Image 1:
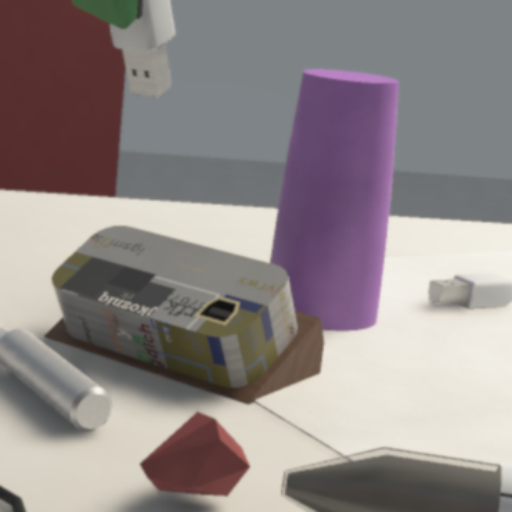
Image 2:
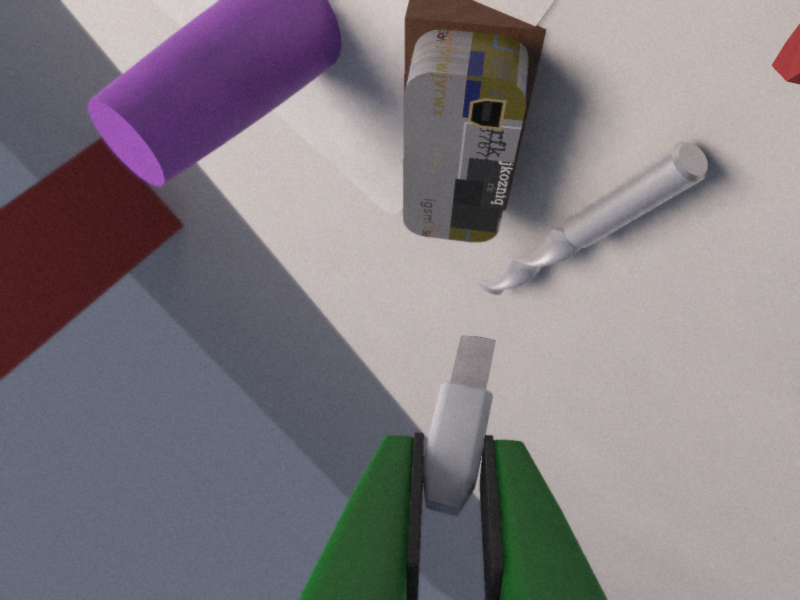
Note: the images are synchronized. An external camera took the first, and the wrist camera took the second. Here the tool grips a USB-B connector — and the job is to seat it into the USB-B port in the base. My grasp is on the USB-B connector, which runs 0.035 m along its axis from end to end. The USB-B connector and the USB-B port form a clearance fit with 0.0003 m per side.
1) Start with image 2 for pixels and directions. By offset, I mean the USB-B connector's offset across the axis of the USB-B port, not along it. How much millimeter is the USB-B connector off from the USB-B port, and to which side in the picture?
3 mm to the right
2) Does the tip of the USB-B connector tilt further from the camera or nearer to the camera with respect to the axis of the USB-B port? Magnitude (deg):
nearer, 1°
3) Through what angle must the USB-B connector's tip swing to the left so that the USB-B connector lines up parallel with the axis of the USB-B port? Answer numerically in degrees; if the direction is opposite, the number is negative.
6
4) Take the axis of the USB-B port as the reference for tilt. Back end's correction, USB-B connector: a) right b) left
a
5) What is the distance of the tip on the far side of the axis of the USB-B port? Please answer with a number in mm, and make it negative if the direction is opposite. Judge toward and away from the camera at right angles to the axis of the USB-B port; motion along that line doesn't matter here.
2
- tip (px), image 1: [153, 89]
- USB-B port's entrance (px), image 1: [219, 309]
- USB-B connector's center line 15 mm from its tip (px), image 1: [142, 29]
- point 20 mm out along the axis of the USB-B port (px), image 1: [206, 251]
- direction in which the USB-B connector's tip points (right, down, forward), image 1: [0.15, 0.82, 0.55]
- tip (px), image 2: [477, 344]
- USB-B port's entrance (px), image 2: [486, 113]
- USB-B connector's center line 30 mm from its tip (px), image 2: [447, 483]
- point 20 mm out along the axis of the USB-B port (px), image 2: [480, 167]
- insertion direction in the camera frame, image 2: [0.15, -0.84, 0.53]
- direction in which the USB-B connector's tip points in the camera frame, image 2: [0.25, -0.83, 0.49]
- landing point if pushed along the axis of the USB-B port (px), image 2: [498, 119]
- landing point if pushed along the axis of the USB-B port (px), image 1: [208, 316]
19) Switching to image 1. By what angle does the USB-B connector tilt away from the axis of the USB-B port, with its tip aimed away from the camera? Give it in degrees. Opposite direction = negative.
-5
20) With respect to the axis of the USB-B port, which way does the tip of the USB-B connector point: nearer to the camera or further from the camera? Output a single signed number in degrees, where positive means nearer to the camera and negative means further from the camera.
5
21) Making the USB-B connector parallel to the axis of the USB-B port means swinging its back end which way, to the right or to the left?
left
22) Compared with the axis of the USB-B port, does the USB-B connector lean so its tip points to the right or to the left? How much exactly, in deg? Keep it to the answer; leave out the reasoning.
left, 3°
